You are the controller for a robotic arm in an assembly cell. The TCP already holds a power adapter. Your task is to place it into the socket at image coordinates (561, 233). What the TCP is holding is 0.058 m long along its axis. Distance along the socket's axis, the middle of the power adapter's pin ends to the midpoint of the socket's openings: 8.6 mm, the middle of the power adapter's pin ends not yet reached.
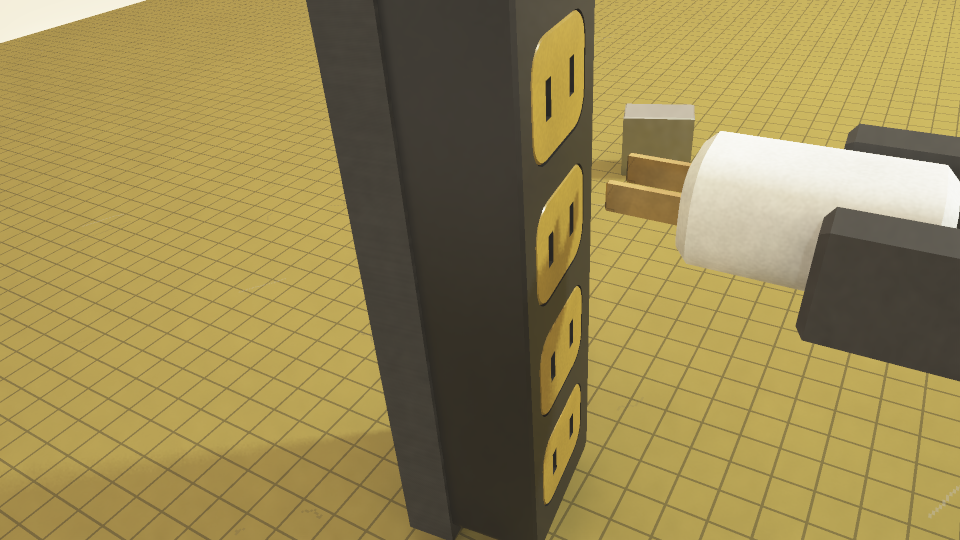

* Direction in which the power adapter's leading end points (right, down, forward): [-0.88, -0.24, 0.42]
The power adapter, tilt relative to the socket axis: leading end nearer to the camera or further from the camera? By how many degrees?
3° further
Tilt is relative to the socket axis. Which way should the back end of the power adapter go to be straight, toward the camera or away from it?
Away from the camera, by 3°.
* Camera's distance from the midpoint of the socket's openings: 14.9 cm
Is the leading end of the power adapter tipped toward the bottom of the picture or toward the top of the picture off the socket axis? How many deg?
3° up
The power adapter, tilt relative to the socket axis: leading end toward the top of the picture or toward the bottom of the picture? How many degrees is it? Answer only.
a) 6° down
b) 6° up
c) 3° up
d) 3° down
c
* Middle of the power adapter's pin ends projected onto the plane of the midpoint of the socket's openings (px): [577, 175]
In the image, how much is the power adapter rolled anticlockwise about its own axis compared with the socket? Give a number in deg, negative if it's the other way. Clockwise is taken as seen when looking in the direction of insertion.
1
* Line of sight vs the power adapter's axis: 74°
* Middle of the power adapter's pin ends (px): [617, 180]
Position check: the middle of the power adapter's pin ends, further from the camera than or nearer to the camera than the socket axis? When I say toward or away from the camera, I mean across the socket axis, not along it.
Further
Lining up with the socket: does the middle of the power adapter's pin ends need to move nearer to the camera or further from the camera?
Nearer
